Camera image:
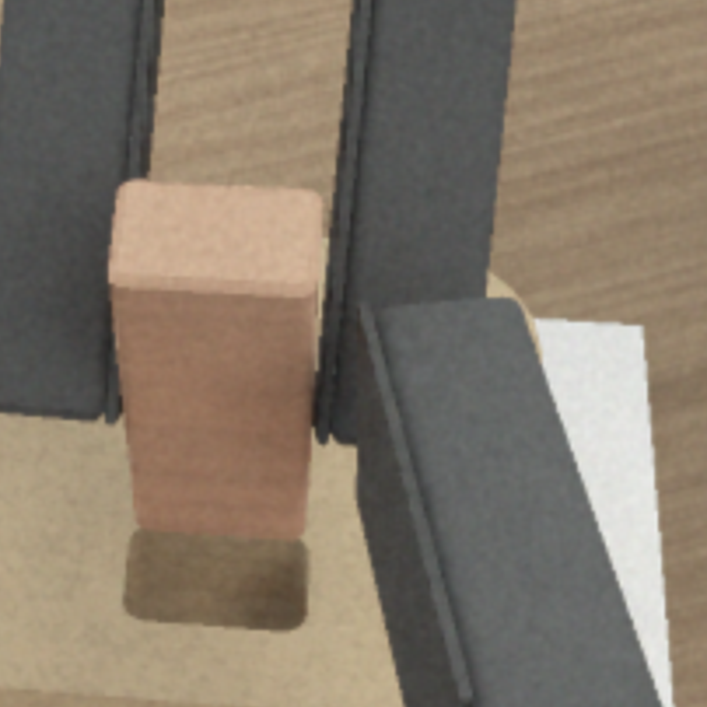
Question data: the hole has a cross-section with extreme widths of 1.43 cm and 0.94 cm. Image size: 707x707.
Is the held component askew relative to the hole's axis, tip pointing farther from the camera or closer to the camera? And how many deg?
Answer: 14° farther

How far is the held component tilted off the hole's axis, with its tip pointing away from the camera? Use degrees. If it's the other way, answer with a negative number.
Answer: 14

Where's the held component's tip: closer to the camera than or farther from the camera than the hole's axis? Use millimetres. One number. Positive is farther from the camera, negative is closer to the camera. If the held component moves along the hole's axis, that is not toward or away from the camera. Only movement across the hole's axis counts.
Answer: -1.0

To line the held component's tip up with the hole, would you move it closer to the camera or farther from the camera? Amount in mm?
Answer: 1.0 mm farther

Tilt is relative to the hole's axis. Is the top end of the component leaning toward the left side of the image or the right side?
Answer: Left side

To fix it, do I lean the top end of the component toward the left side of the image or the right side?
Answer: Right side
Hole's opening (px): [216, 577]
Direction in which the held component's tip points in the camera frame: [0.10, 0.45, 0.88]
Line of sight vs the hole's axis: 36°
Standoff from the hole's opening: 12.1 mm
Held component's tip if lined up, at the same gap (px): [223, 481]
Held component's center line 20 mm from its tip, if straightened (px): [235, 308]
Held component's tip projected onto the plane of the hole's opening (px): [216, 587]
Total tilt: 14°
